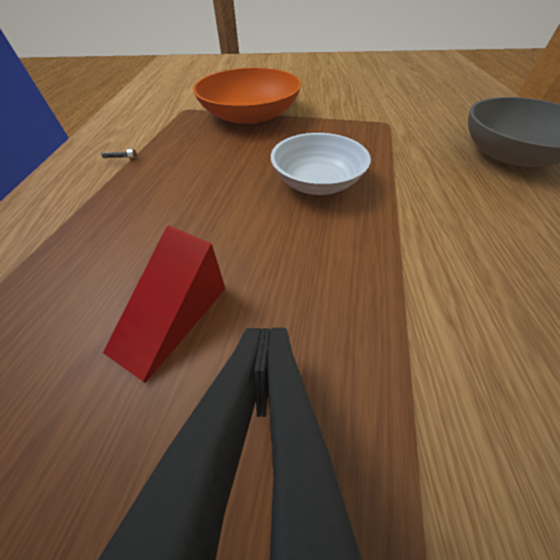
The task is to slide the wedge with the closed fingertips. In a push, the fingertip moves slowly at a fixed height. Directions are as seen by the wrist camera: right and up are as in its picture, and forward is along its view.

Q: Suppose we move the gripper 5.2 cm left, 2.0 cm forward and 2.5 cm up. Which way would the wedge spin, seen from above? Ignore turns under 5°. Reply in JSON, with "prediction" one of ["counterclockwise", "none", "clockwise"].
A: {"prediction": "none"}
